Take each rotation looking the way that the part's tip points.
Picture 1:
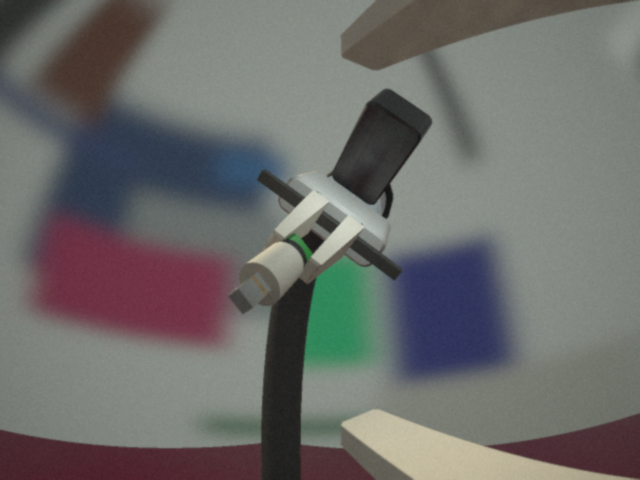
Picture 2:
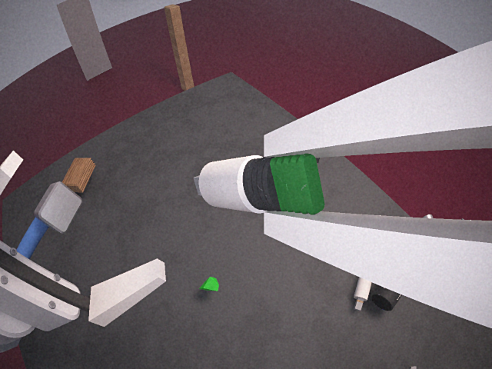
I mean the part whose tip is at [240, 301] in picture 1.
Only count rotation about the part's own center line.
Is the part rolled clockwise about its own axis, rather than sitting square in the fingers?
No
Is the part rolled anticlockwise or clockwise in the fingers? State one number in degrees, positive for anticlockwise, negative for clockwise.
18
